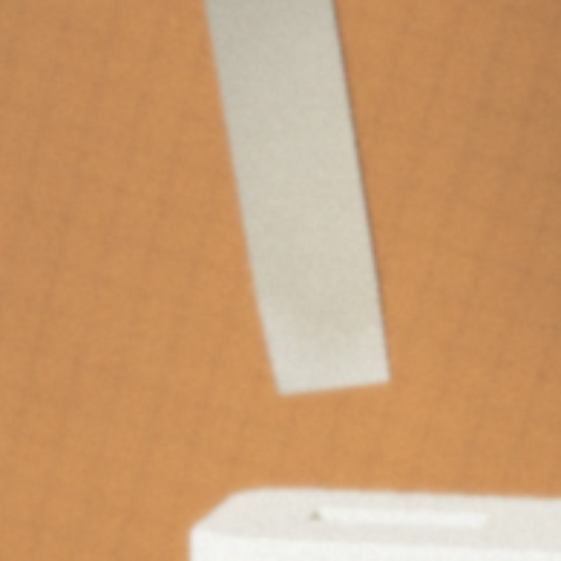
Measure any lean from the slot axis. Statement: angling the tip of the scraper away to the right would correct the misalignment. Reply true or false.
false
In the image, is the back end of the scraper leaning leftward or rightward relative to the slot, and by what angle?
Leftward, 10°
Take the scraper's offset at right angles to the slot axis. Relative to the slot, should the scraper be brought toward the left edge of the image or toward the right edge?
It should be brought toward the right edge.
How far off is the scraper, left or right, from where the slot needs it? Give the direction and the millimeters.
5.4 mm left
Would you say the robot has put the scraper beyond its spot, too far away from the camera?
Yes
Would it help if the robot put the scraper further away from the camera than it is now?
No
